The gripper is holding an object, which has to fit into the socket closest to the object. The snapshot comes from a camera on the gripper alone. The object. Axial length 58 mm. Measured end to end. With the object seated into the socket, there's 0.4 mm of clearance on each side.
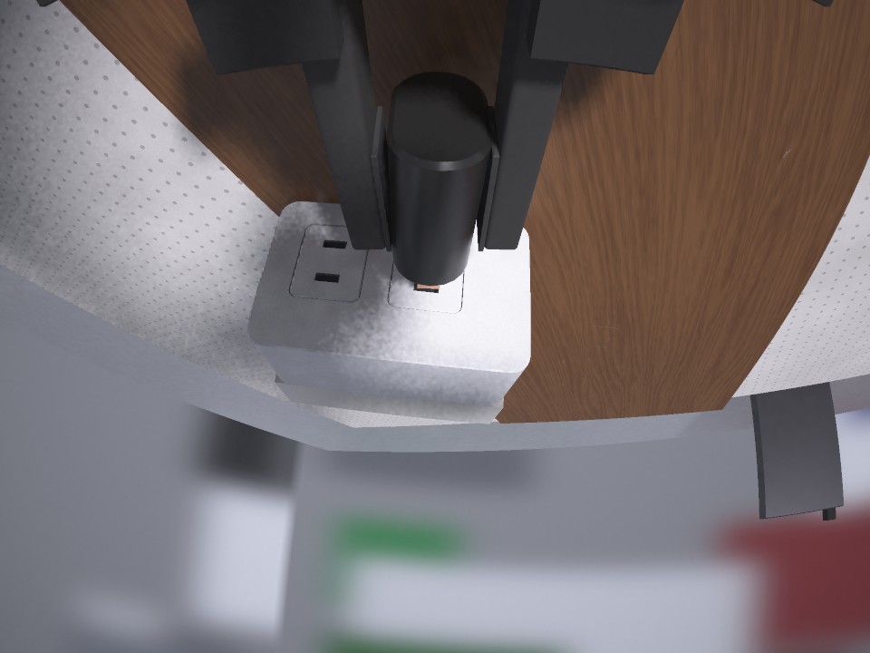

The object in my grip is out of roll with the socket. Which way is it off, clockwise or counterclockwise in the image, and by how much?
Counterclockwise, by 5°.
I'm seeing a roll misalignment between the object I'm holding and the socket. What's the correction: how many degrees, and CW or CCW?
5° CW
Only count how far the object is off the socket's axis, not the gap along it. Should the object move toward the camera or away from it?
away
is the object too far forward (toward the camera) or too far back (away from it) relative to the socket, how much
too far forward, 4.5 mm
